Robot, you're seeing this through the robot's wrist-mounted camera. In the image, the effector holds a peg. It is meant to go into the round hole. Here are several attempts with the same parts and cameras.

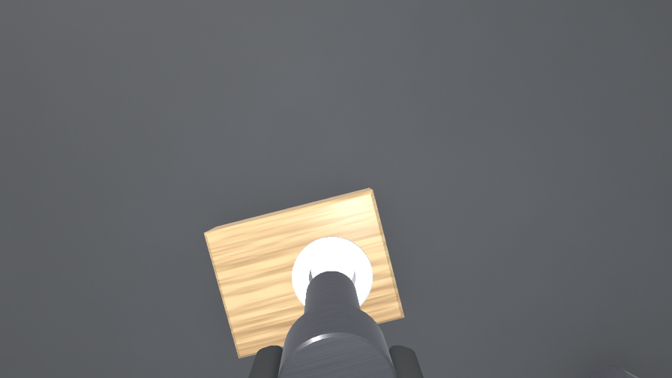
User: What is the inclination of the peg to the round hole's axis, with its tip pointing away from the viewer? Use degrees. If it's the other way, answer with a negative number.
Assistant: -3

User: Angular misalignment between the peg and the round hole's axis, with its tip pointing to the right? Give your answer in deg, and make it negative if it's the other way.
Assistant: -2

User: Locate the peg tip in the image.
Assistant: (331, 295)

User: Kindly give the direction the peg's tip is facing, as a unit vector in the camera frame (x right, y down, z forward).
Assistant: [-0.04, -0.12, 0.99]

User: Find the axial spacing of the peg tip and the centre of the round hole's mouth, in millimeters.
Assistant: 10.6 mm

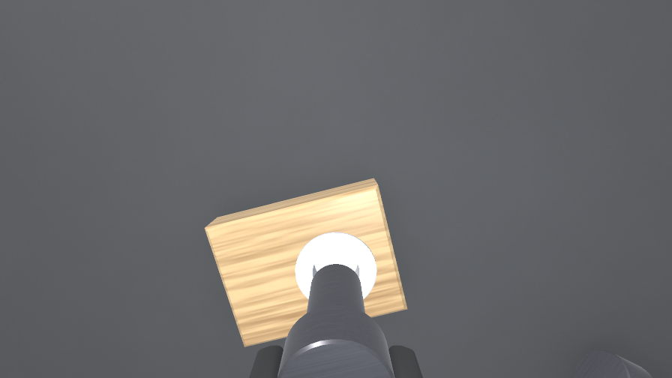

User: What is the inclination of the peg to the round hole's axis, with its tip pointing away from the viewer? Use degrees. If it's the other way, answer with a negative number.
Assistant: 0

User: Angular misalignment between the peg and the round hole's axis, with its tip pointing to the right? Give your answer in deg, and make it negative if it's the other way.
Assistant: 0

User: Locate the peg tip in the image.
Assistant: (335, 287)

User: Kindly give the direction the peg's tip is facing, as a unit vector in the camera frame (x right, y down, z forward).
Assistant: [0.00, -0.19, 0.98]

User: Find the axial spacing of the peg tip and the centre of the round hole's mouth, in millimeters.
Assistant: 10.2 mm
